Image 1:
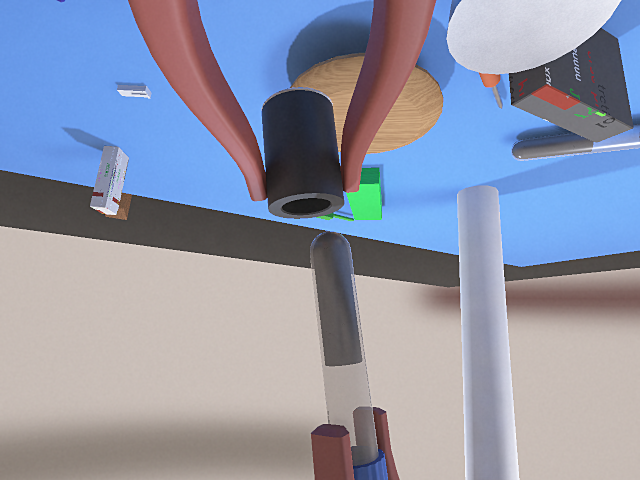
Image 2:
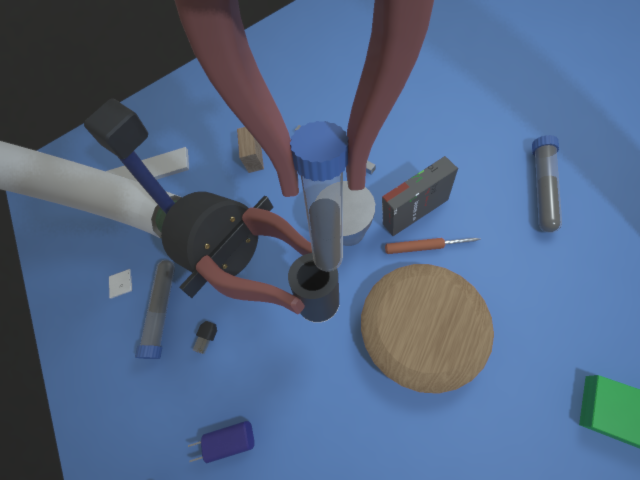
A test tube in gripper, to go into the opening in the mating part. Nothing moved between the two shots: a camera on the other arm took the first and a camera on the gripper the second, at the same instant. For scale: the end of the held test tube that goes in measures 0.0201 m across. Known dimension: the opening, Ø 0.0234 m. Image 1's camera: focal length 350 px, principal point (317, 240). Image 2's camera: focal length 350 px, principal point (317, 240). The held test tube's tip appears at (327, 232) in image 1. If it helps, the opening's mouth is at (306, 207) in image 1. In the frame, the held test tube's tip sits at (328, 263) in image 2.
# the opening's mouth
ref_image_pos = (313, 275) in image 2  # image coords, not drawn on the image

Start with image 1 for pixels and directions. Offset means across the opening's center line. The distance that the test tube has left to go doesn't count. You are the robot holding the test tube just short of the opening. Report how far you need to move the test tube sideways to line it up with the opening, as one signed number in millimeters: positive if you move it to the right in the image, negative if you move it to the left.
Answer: -9.1 mm

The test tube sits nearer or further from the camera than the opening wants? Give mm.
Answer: Further, 8.0 mm.

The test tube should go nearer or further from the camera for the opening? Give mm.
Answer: Nearer, 8.0 mm.
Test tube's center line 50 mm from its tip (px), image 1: (340, 336)
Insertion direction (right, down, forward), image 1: [-0.10, -0.97, 0.23]
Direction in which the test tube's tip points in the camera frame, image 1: [-0.11, -0.97, 0.22]
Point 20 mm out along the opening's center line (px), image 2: (310, 262)
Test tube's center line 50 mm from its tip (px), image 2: (325, 222)
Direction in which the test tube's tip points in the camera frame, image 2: [0.06, 0.52, 0.85]
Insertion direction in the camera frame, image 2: [0.07, 0.52, 0.85]
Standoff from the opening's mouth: 11.3 mm
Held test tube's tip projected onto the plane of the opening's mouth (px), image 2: (329, 270)
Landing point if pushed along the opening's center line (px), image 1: (325, 210)

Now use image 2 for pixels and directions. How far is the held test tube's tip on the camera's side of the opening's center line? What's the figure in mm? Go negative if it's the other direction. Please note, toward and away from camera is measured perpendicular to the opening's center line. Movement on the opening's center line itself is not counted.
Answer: -1.7
